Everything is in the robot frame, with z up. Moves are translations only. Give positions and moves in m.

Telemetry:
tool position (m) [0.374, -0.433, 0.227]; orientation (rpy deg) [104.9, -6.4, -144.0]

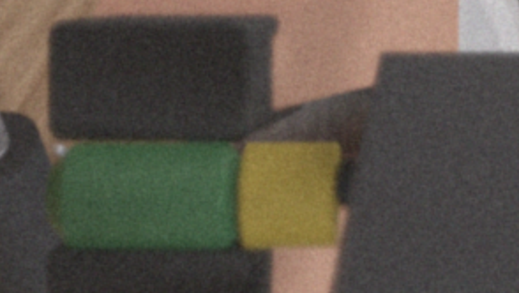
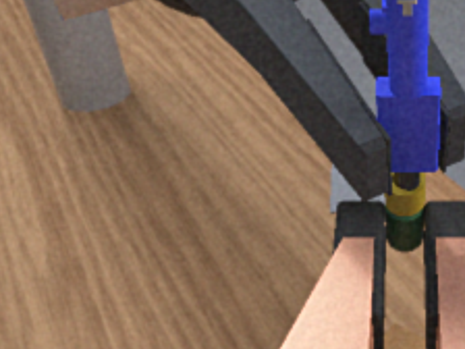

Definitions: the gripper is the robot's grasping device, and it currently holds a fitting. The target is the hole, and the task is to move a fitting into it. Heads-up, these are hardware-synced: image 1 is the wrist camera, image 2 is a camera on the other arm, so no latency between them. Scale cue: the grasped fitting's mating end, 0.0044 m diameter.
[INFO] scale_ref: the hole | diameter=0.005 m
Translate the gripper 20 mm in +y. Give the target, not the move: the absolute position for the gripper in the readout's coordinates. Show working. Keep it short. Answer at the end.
Now at [0.374, -0.433, 0.227]
Move by [0.000, 0.020, 0.000]
x: 0.374 + 0.000 = 0.374
y: -0.433 + 0.020 = -0.413
z: 0.227 + 0.000 = 0.227
Answer: [0.374, -0.413, 0.227]
